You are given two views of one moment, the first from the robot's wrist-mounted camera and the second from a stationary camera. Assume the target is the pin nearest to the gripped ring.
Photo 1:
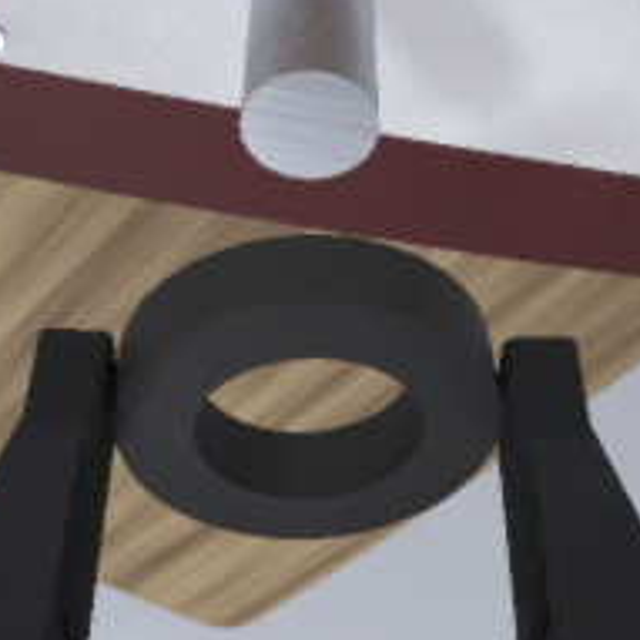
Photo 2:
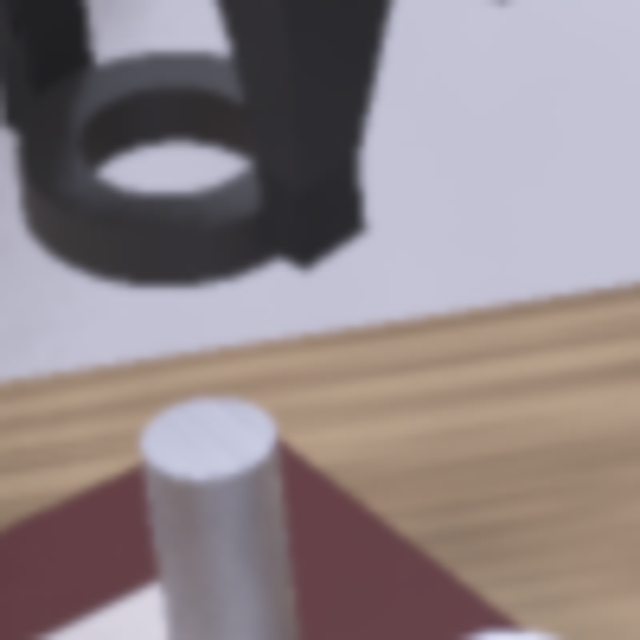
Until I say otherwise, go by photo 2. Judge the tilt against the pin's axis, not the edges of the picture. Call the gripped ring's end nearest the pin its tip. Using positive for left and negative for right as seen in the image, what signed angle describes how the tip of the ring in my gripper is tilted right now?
2°

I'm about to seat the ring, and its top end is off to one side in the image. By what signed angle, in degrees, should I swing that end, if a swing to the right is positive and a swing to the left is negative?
-2°

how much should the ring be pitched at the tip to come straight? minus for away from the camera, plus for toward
+2°

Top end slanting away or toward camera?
toward
